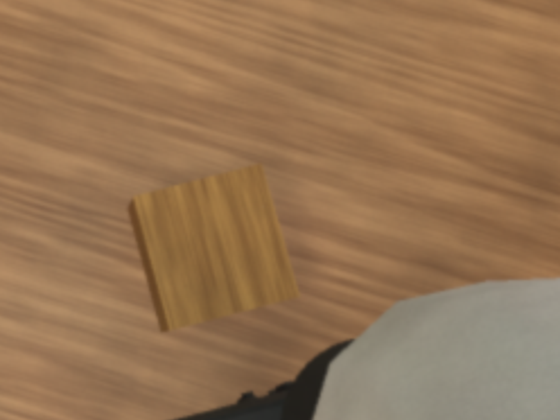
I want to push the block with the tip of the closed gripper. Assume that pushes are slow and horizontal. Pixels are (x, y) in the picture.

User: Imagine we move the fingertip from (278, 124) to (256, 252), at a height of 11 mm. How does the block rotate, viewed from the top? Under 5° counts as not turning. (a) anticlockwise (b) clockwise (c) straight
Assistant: b
